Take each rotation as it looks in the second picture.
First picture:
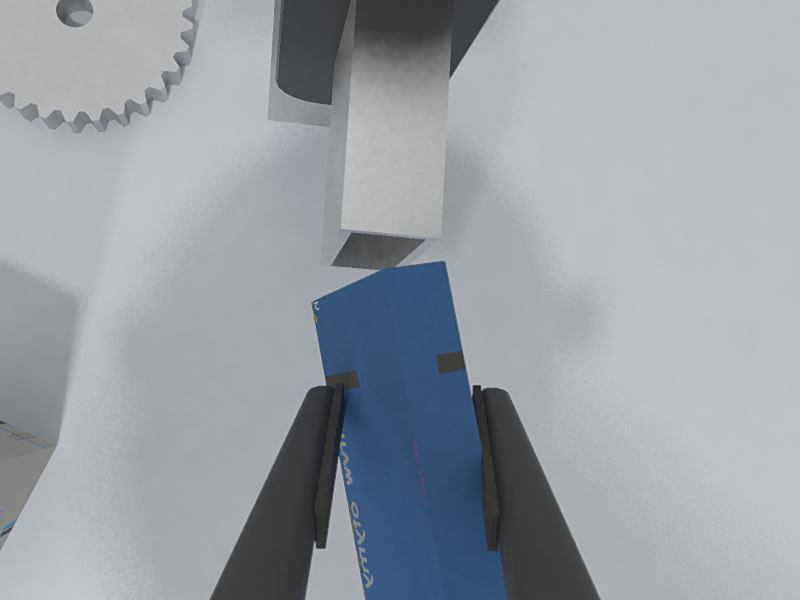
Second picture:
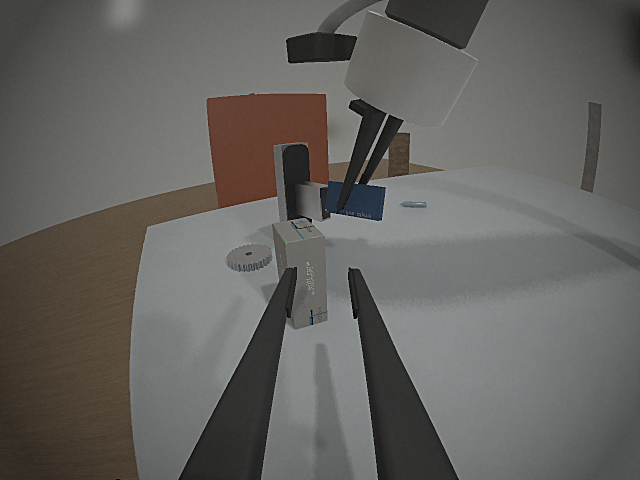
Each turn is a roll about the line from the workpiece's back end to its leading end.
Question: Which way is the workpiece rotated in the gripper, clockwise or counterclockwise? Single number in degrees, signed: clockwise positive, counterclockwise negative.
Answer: 26
